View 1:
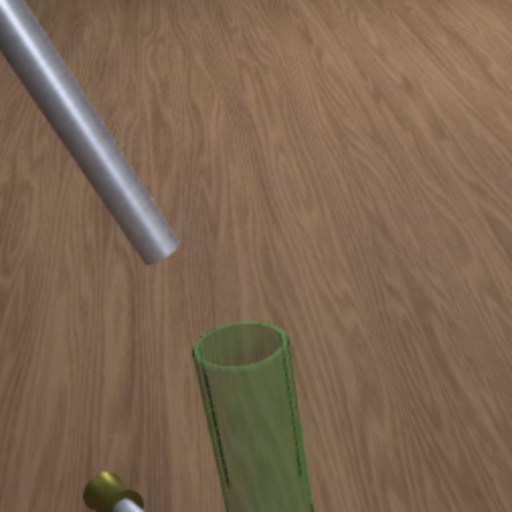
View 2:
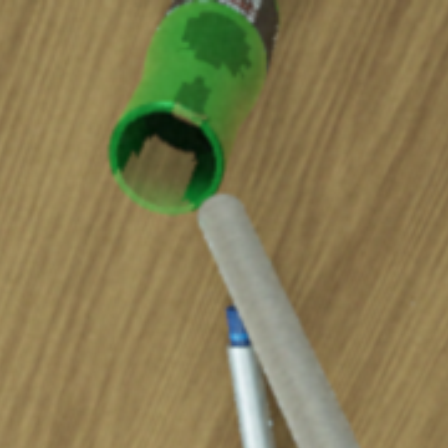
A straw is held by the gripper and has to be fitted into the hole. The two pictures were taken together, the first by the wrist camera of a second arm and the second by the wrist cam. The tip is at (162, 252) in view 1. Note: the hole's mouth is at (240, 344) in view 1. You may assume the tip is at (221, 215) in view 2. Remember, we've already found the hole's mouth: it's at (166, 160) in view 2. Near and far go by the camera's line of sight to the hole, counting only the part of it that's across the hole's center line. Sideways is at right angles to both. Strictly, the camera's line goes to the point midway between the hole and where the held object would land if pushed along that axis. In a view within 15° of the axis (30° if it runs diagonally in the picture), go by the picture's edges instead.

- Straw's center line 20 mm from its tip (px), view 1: (88, 141)
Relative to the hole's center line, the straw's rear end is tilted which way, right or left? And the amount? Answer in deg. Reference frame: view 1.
Left, 21.4°
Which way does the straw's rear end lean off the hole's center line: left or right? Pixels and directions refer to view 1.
Left
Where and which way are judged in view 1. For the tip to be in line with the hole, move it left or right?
Right
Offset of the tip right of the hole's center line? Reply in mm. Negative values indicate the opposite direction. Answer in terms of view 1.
-10.1
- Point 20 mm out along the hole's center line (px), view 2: (150, 198)
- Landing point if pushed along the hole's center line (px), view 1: (185, 358)
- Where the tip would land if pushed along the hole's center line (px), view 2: (233, 175)
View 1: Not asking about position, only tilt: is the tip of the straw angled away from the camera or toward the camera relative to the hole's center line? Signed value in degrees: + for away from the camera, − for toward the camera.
-5.9
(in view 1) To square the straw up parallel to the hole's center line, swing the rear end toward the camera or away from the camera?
Toward
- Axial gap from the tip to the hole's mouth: 20.2 mm
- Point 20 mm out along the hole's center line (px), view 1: (221, 239)
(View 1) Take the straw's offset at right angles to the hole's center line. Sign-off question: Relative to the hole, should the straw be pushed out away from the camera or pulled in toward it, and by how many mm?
Out away from the camera, 1.8 mm
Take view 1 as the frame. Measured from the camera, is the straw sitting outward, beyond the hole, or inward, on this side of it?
Inward
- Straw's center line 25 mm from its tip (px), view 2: (265, 310)
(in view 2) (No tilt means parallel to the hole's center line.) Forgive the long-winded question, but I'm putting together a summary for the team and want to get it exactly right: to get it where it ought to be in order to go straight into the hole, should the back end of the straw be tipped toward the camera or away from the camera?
Toward
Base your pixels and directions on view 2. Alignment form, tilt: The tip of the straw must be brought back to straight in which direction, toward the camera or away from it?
The tip must be brought back 5.8° away from the camera.
